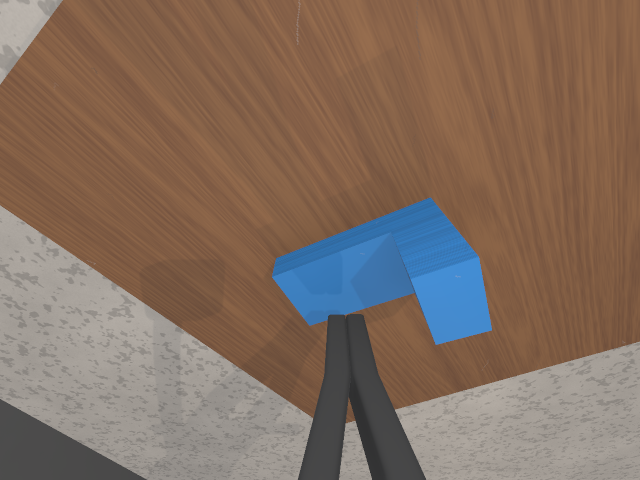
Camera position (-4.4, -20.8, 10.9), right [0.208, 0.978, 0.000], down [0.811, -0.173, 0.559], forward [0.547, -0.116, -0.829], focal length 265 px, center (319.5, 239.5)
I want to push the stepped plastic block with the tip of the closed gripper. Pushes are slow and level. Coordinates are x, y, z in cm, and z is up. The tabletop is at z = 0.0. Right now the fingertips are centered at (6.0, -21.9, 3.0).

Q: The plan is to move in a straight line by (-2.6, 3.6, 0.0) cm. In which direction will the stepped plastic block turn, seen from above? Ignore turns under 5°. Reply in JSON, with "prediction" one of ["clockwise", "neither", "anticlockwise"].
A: {"prediction": "neither"}
